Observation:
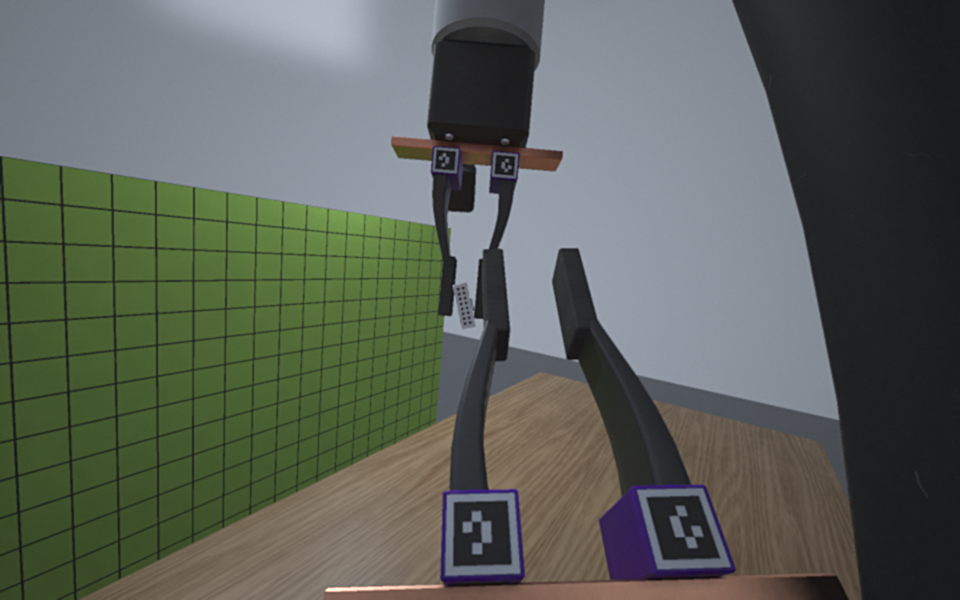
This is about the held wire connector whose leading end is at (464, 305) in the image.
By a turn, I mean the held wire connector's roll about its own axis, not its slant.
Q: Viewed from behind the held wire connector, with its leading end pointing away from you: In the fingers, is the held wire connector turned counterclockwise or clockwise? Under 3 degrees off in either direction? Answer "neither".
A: Clockwise

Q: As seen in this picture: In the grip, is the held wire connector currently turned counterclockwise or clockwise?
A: Counterclockwise

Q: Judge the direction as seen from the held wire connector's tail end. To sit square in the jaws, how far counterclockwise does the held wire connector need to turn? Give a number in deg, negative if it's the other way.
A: 17
